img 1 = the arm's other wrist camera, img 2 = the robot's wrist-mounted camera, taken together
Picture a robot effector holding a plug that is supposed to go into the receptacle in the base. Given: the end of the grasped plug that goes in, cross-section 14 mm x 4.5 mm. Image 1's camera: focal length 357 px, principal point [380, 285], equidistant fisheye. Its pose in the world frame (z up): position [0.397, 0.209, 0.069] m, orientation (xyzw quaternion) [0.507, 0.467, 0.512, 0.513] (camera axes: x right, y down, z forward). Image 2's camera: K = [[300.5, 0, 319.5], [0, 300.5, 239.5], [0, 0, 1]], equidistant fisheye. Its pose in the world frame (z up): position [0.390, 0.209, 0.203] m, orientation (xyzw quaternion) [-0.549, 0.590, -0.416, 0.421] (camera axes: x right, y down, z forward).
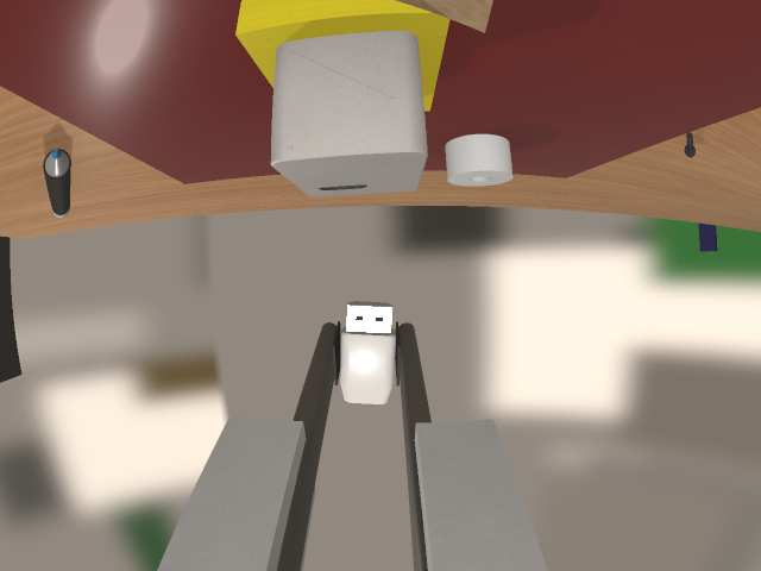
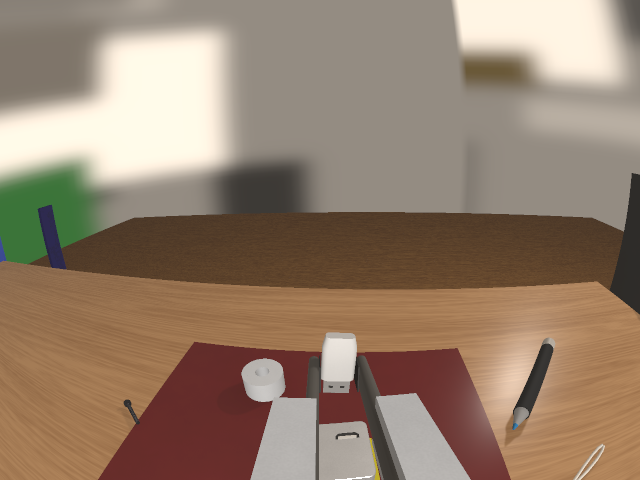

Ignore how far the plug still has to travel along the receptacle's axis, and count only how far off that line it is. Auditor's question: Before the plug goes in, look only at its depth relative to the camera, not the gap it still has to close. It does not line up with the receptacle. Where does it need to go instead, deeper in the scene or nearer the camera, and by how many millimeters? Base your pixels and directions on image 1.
Nearer the camera, 6 mm
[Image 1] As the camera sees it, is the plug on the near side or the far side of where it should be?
the far side
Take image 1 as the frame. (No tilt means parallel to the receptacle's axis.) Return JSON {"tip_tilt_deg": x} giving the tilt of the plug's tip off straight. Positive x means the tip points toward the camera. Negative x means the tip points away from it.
{"tip_tilt_deg": 11}
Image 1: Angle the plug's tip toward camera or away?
away
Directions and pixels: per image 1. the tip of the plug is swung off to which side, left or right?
right
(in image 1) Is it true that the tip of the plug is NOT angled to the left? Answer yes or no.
yes
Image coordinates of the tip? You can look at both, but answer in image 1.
[370, 303]
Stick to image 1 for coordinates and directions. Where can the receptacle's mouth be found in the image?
[343, 187]
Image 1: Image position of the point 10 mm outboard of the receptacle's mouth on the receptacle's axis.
[344, 220]
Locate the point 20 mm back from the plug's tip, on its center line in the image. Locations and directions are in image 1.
[367, 361]
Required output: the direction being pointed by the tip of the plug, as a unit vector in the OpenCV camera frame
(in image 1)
[0.05, -0.97, -0.23]
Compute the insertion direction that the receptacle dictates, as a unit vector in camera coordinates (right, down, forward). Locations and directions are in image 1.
[-0.04, -1.00, -0.05]
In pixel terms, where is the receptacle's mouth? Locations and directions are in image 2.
[347, 435]
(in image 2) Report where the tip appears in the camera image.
[335, 390]
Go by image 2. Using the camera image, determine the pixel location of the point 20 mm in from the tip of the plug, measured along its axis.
[338, 360]
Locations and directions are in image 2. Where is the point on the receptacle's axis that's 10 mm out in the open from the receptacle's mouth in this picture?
[347, 426]
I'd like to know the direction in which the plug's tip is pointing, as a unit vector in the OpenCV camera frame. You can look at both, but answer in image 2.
[-0.05, 0.99, 0.12]
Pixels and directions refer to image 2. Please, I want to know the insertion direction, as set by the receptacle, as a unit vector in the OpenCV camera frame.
[0.04, 0.95, 0.30]
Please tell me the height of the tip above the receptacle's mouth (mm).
35
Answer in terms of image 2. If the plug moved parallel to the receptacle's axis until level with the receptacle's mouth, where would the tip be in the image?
[336, 428]
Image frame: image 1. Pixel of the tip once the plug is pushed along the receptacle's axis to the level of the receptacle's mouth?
[365, 191]
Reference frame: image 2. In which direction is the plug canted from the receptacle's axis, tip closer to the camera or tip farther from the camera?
Closer
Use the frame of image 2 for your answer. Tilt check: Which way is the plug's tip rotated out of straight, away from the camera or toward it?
The tip is rotated 11° toward the camera.
